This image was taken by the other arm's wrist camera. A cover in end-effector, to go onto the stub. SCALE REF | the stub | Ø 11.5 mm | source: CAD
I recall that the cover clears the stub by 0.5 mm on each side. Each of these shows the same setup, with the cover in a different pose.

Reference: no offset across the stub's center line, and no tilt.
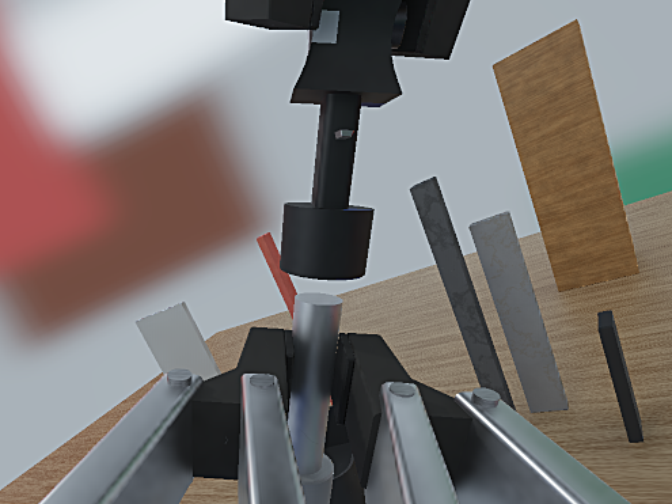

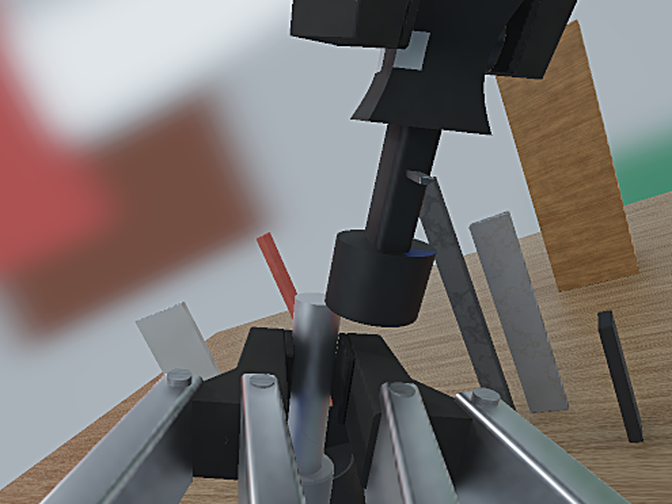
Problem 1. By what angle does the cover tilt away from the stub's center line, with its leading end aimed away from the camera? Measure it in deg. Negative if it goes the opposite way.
5

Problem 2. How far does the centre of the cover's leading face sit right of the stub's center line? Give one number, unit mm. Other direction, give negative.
11.7

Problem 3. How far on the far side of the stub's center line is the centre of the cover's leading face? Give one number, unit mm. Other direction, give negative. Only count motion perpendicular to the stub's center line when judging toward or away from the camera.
-9.0

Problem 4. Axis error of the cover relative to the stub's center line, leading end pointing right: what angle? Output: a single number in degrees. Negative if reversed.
-4

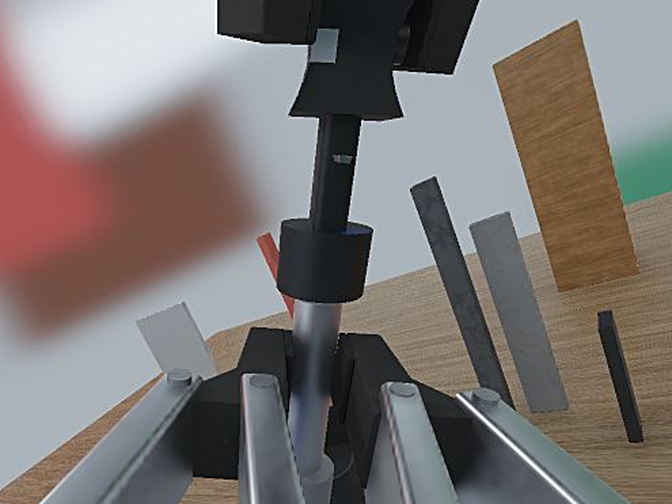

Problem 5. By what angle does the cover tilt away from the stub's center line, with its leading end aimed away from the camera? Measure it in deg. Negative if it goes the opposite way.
3

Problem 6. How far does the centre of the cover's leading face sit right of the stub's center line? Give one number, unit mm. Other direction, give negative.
-0.2

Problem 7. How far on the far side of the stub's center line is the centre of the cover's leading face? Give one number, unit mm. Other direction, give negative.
-3.6

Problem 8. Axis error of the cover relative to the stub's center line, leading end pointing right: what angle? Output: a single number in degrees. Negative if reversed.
-1

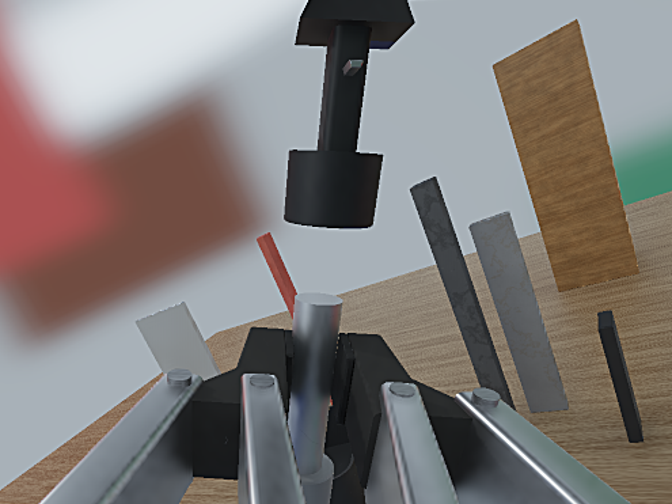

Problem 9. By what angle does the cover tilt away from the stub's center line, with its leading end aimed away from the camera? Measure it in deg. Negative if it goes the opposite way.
1

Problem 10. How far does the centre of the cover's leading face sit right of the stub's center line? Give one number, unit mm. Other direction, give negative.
0.2

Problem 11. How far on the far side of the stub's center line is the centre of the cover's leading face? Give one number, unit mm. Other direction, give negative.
-0.1

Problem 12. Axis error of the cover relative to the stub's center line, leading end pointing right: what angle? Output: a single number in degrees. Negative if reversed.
0

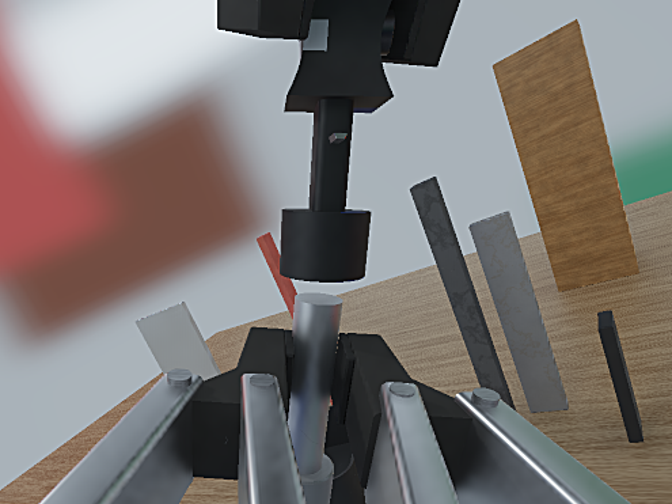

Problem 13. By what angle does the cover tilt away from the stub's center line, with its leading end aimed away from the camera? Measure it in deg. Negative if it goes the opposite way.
-2

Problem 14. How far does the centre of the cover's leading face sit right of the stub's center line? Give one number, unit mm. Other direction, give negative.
0.1

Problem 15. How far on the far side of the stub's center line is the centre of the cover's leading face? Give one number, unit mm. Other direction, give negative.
0.3

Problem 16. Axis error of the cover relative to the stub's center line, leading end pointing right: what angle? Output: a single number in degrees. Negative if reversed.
2

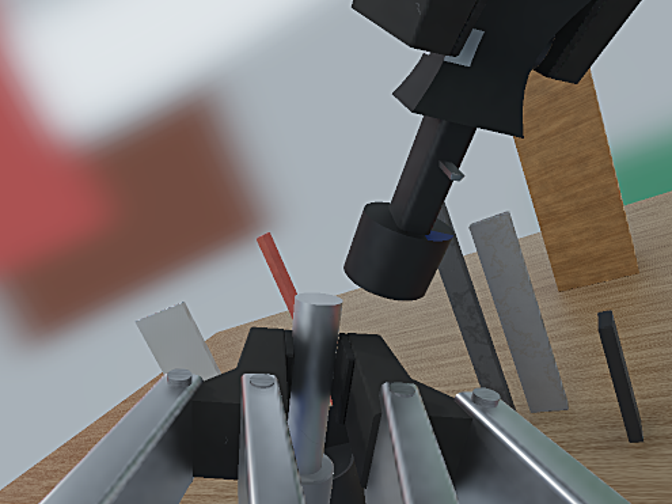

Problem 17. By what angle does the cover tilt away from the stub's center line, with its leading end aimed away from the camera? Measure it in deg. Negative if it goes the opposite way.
13

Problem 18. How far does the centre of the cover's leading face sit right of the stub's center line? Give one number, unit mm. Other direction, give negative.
14.6

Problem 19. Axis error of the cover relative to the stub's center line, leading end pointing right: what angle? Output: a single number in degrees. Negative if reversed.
-11

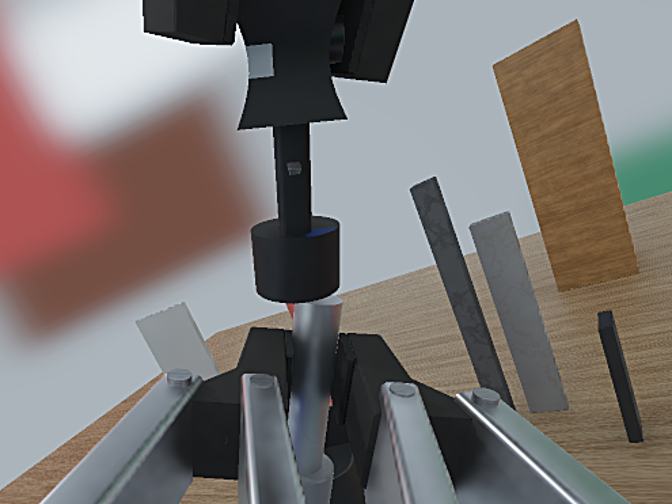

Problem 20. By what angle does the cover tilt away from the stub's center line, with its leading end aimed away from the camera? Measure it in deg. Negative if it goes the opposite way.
8

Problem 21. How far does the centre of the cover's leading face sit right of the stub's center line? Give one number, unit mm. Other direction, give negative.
-5.3

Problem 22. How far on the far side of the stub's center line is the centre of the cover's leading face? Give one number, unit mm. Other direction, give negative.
0.0

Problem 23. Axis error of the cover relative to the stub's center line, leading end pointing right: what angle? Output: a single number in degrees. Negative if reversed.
7

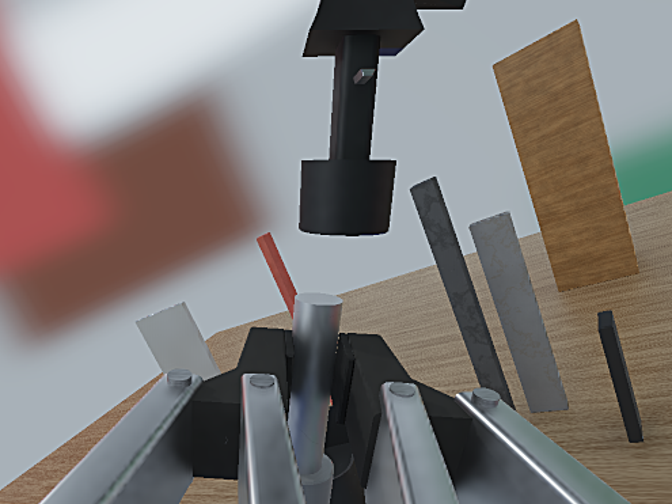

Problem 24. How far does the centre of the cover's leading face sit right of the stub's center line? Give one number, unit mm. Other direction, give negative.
3.8

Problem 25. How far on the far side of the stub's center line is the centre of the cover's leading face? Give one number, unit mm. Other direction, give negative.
-0.2

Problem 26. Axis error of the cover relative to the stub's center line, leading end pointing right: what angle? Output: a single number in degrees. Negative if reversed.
3
